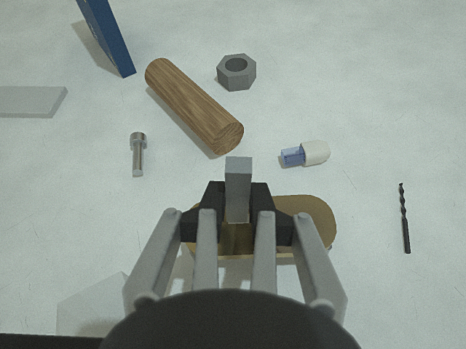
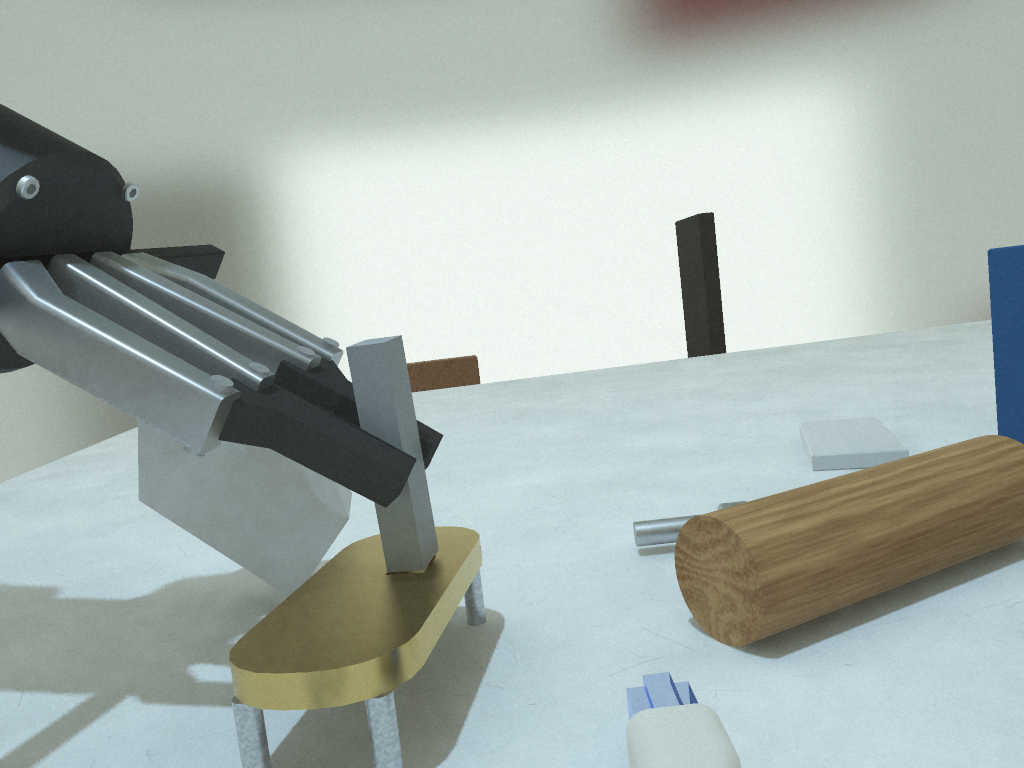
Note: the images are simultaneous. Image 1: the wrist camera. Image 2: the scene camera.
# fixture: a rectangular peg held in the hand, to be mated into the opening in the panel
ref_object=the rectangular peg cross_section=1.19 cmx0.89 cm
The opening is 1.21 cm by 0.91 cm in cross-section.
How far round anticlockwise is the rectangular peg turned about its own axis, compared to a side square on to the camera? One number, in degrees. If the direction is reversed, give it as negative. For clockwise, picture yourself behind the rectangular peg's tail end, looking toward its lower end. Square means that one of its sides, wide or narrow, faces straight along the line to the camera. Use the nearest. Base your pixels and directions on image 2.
-22
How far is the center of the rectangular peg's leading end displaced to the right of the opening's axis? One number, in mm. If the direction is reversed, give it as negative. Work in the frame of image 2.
0.7
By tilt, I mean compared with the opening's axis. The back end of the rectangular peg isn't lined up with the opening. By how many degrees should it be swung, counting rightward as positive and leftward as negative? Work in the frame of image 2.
+3°
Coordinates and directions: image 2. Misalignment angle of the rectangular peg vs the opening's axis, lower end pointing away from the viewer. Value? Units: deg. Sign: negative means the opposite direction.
4
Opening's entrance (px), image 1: [238, 216]
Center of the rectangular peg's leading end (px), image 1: [236, 215]
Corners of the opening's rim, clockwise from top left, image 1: [228, 210], [248, 209], [249, 223], [228, 224]
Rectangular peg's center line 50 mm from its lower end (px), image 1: [238, 167]
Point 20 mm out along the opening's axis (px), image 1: [236, 199]
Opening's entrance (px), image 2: [411, 565]
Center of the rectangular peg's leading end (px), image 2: [413, 560]
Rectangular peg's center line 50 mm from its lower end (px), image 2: [376, 351]
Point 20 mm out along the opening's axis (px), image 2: [400, 481]
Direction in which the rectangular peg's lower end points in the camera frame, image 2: [0.15, 0.97, 0.17]
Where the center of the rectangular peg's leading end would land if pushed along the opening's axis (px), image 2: [414, 563]
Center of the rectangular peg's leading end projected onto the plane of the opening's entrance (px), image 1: [237, 215]
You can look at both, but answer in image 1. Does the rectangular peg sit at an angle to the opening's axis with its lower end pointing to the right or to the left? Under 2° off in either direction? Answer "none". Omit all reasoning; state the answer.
Left
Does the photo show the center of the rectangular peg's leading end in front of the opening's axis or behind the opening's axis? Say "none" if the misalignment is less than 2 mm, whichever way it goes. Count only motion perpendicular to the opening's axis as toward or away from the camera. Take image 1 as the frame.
none
